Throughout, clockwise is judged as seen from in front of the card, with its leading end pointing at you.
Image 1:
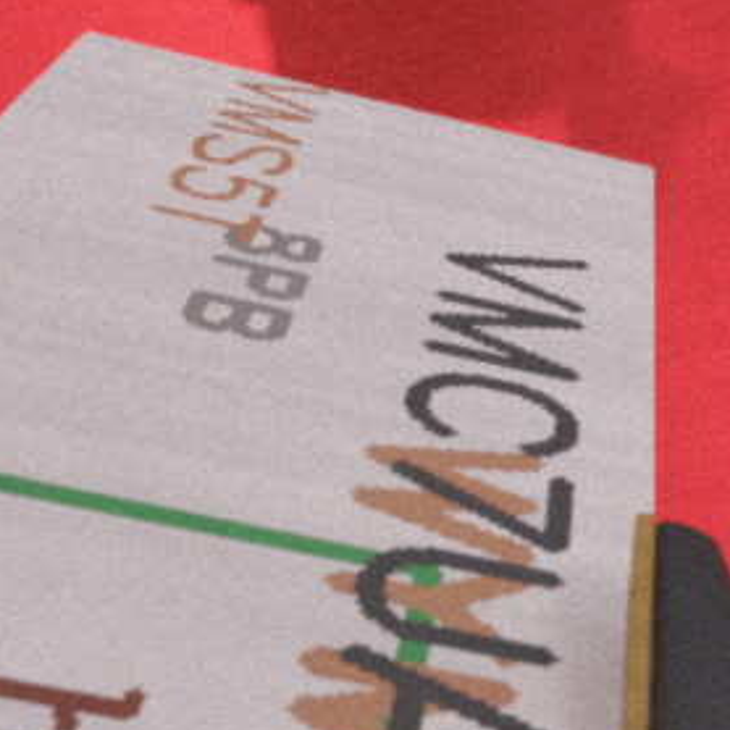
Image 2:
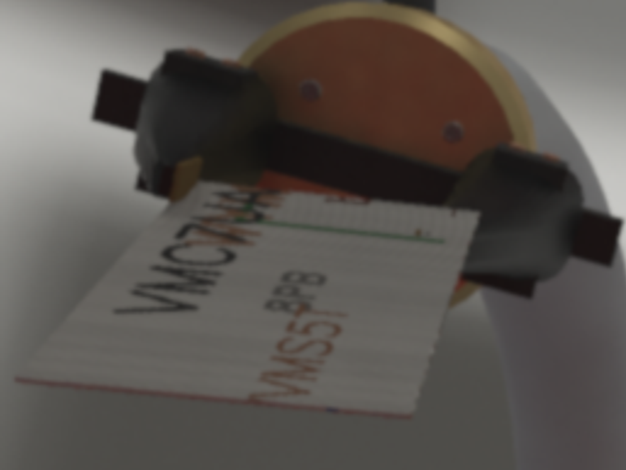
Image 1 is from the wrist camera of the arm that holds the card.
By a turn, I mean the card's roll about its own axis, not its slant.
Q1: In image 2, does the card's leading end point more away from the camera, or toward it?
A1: Toward

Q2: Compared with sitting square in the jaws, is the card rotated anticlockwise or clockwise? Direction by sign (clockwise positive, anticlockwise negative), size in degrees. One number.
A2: -10

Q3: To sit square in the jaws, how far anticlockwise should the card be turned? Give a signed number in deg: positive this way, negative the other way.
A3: -10

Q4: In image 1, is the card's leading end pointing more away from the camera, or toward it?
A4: Away
